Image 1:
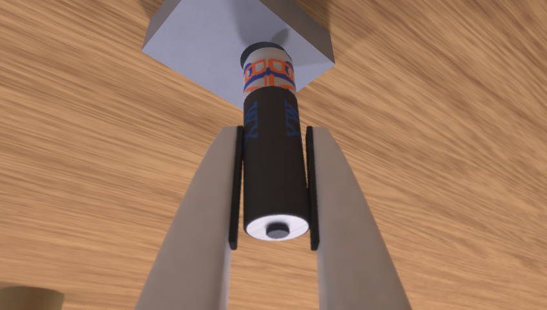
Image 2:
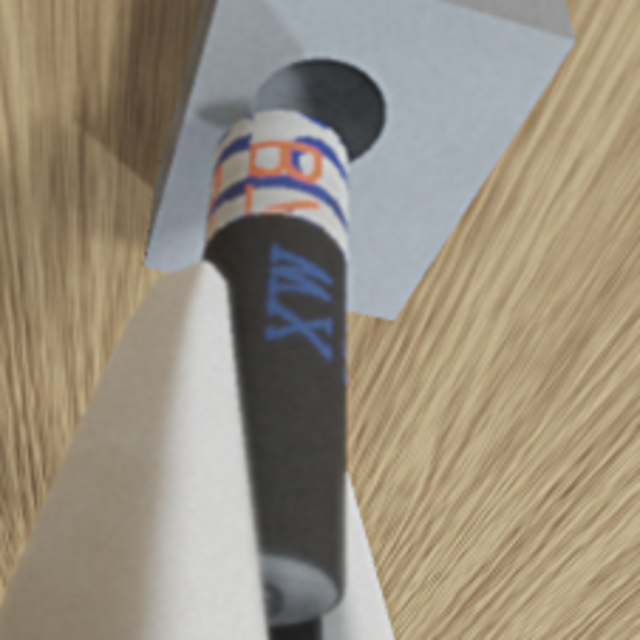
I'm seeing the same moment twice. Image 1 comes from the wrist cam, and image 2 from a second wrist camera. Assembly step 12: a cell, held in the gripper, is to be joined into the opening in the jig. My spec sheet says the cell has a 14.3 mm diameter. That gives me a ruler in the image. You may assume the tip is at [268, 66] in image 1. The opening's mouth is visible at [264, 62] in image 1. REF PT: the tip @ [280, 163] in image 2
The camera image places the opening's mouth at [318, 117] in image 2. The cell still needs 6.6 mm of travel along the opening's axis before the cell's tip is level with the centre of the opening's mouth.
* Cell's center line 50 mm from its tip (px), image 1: [277, 228]
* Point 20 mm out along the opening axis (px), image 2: [319, 248]
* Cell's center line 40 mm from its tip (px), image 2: [260, 481]
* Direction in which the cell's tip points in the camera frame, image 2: [0.06, -0.81, 0.58]
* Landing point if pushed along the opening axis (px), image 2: [281, 123]
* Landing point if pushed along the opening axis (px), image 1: [268, 51]
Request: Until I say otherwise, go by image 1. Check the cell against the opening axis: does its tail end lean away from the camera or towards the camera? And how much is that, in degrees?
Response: Towards, 1°
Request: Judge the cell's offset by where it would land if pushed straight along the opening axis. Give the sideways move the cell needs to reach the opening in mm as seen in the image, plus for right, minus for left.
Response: -1.0 mm
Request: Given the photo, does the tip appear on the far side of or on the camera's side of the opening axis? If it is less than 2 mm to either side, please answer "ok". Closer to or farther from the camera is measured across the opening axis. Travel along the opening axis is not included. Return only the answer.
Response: Camera's side
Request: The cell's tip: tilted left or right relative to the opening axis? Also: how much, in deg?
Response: Left, 2°
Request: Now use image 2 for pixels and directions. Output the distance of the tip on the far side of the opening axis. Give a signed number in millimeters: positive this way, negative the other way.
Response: 0.8
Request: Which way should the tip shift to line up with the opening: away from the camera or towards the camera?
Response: Towards
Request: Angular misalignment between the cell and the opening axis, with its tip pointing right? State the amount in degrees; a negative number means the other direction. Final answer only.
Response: 2
